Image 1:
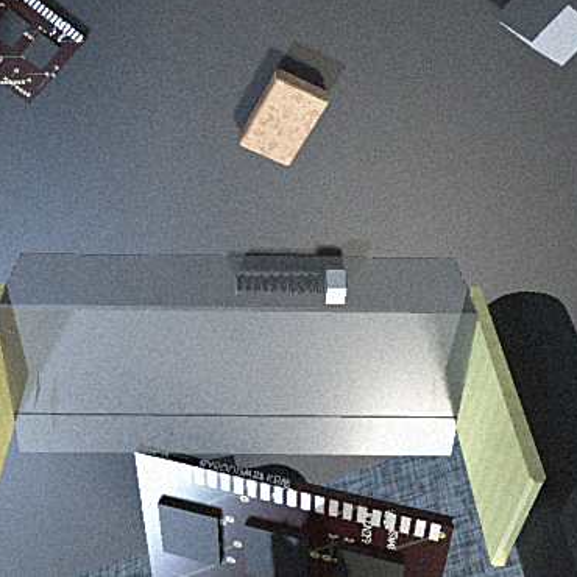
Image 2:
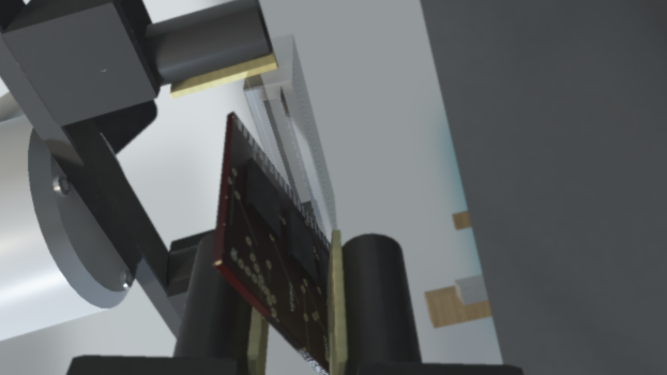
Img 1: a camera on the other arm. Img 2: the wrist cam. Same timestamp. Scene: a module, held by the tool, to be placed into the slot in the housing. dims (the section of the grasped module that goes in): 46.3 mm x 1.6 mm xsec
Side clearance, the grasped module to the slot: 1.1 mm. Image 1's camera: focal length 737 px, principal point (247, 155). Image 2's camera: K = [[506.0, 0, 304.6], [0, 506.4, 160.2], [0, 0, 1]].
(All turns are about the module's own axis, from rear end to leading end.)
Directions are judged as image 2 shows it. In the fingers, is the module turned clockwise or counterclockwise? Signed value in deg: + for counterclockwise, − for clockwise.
30
